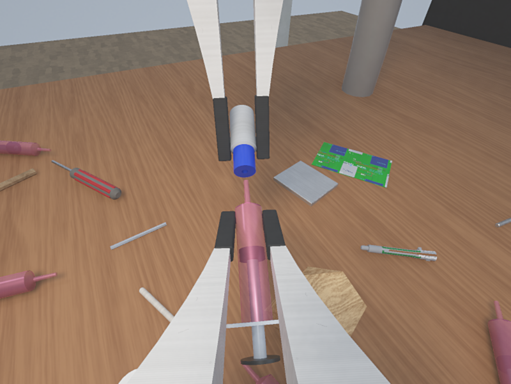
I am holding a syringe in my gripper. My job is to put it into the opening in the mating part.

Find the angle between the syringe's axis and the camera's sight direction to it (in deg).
63°
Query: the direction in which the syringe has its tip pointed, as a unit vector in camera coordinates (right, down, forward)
[-0.08, -0.90, 0.42]
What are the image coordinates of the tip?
(246, 180)
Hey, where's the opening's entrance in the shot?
(244, 171)
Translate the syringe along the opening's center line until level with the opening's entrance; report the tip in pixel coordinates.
(245, 172)
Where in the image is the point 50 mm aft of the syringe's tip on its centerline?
(252, 266)
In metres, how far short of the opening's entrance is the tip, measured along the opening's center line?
0.006 m
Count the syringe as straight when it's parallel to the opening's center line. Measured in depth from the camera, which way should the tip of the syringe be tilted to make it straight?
Away from the camera
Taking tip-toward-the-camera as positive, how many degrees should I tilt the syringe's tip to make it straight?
-4 degrees
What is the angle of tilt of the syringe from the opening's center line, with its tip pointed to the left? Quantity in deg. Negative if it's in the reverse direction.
1
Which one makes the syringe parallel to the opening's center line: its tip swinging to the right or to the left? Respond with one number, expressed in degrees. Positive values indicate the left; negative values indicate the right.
-1
